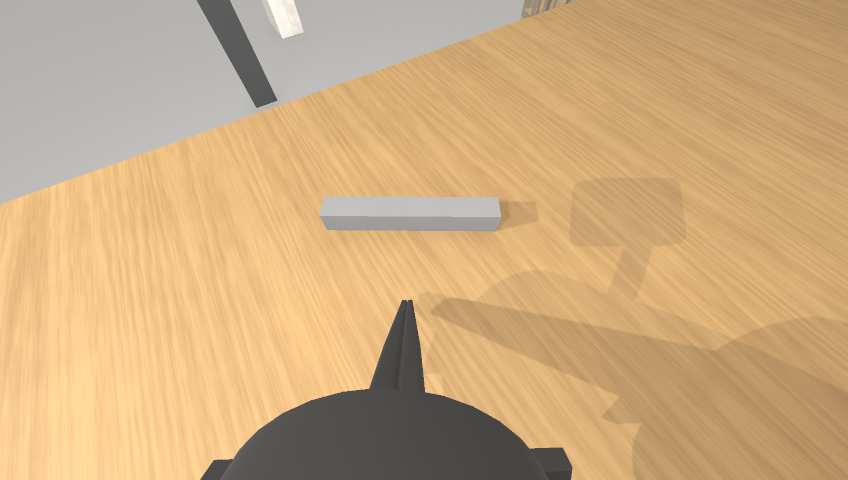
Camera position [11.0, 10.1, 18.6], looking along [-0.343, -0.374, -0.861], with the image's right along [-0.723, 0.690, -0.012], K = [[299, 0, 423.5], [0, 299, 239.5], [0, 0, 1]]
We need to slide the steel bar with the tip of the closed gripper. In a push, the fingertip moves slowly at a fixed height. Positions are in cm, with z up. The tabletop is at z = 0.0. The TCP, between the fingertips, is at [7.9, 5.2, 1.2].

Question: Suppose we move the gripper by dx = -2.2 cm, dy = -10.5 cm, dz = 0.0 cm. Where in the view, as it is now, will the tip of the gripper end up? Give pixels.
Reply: [336, 188]

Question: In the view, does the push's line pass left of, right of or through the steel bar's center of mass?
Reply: Left of it

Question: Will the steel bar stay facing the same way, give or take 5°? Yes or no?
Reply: No
